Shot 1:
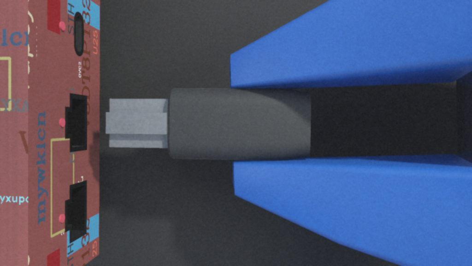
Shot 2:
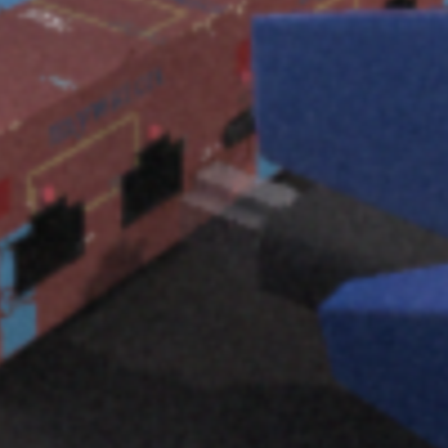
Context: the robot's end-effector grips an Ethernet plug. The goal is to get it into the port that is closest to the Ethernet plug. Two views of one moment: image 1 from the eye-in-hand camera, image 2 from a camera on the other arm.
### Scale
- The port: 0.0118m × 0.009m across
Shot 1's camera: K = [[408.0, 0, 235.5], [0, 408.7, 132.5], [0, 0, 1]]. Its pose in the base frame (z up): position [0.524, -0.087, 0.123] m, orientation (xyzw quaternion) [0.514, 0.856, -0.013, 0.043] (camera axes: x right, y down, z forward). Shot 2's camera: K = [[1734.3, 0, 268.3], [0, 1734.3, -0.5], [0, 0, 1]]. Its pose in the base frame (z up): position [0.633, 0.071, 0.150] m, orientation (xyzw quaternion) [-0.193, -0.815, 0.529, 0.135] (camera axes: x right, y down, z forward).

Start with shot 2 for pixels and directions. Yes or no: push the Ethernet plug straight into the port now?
Yes. It's lined up and straight, so push it straight in.
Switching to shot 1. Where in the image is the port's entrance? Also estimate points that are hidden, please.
[78, 122]
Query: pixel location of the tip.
[113, 122]
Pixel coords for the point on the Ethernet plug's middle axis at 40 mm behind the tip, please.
[275, 124]
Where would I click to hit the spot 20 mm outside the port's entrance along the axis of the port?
[156, 123]
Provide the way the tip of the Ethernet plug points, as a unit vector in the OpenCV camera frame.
[-1.00, -0.01, 0.09]
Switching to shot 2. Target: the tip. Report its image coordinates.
[203, 202]
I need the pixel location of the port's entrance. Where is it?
[152, 183]
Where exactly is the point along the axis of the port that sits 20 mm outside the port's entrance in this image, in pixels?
[265, 226]
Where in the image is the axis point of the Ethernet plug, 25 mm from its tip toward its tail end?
[352, 259]
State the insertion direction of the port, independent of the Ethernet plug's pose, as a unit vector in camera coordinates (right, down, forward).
[-0.81, -0.25, 0.53]
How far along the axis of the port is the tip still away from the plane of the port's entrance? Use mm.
9.1 mm
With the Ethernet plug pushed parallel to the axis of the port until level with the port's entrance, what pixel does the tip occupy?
[153, 183]
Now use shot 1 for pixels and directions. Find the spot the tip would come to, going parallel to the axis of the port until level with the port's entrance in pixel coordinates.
[78, 122]
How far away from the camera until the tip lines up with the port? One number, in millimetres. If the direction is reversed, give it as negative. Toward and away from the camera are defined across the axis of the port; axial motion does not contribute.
0.0
